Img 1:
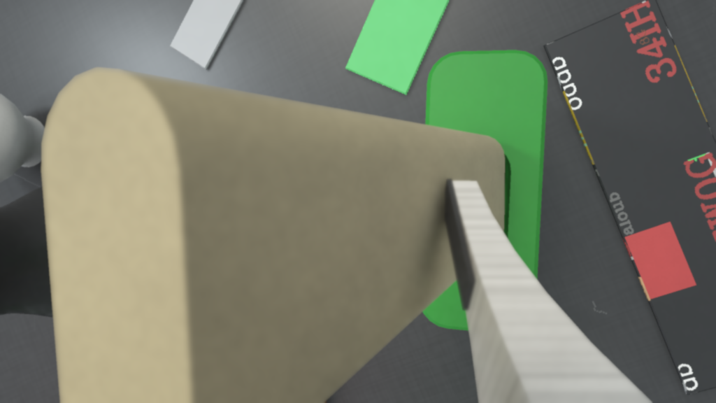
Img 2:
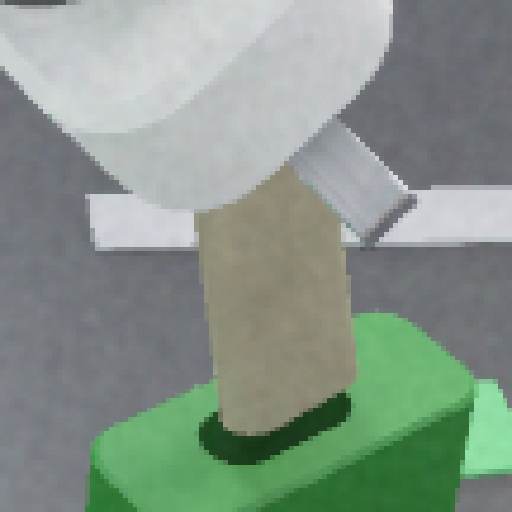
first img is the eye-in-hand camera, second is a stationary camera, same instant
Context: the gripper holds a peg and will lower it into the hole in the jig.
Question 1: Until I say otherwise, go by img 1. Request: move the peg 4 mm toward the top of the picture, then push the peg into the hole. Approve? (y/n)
No. That move goes the wrong way. Tilt the peg's back end 14° to the right and 3° toward the top of the picture, pivoting on its tip. Twist it 2° clockwise, as seen from its back end. Move the peg 4 mm toward the bottom of the picture. Then guide it straight in.
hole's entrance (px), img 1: [480, 204]
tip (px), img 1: [480, 192]
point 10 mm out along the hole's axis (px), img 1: [481, 205]
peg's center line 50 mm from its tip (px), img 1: [427, 210]
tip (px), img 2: [289, 396]
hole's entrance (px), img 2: [275, 419]
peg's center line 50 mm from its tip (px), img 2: [264, 188]
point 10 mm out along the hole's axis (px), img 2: [280, 383]
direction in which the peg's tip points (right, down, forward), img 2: [0.15, 0.89, 0.43]
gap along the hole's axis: 5 mm
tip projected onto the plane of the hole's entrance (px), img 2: [287, 412]
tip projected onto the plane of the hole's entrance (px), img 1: [479, 192]
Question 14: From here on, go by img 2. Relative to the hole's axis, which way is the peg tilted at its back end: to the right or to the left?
left
